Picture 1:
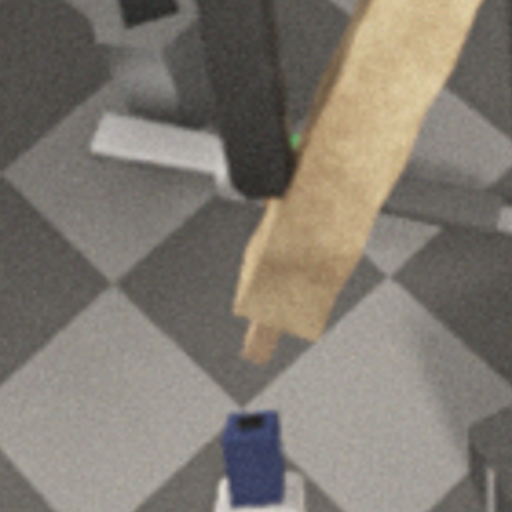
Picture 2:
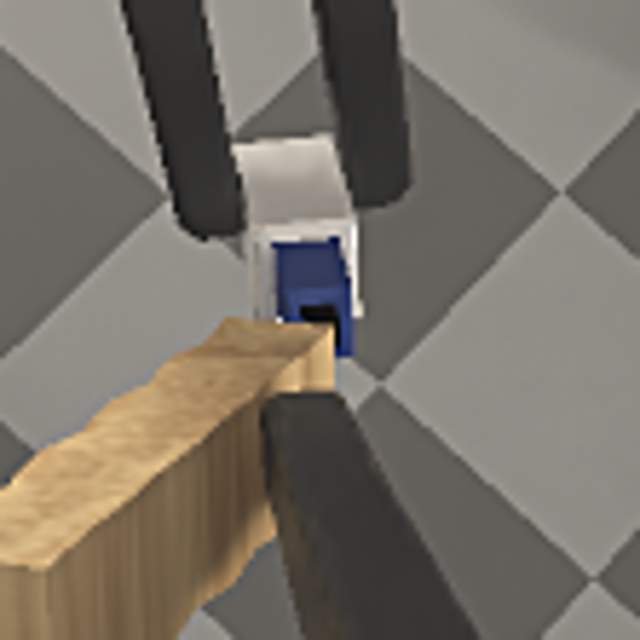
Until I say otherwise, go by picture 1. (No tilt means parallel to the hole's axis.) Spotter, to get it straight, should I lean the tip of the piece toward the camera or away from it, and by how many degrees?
Toward the camera, 19°
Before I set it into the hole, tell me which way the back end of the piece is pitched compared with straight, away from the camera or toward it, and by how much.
Toward the camera by 19°
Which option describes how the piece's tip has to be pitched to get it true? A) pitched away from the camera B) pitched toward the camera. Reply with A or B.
B
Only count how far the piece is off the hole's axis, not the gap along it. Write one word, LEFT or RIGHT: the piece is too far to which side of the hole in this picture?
RIGHT
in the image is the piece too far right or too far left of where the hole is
too far right
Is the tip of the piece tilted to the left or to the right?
The tip is tilted to the left.
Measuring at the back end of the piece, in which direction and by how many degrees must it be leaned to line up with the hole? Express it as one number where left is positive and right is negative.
+24°
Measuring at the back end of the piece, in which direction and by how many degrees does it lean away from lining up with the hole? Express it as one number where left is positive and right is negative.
-24°
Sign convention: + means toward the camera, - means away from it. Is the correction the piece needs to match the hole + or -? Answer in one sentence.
The correction is -.
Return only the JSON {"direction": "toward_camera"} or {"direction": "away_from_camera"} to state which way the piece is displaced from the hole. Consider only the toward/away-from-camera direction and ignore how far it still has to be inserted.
{"direction": "toward_camera"}
